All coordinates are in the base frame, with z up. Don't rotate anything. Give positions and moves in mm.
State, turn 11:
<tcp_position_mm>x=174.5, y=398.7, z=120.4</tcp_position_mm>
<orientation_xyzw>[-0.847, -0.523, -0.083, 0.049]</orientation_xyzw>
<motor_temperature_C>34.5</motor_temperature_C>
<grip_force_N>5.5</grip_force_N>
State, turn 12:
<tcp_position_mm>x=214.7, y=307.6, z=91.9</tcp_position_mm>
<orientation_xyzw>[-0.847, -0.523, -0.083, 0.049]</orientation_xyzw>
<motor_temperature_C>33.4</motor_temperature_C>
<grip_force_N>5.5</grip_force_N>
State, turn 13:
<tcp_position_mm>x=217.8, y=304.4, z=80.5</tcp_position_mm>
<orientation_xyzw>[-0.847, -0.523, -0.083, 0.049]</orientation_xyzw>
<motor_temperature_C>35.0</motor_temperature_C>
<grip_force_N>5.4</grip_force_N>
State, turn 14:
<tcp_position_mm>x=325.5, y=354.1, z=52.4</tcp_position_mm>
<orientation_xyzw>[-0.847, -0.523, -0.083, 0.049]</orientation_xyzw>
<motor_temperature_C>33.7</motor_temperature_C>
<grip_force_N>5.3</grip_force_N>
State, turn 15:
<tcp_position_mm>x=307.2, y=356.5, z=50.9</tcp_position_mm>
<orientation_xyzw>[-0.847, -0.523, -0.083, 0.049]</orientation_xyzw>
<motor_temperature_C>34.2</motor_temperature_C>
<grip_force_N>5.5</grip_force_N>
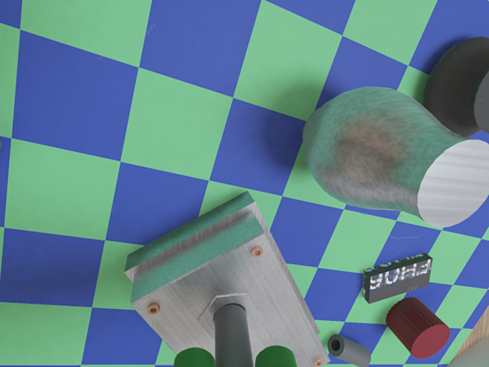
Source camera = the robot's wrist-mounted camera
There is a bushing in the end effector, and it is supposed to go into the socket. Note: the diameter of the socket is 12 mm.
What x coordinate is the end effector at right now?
307.2 mm
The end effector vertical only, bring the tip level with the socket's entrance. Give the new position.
x=307.2, y=356.5, z=49.8
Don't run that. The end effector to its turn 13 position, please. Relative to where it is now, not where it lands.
x=-89.4, y=-52.1, z=29.6
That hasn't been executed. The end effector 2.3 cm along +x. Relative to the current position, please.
x=23.0, y=0.0, z=0.0
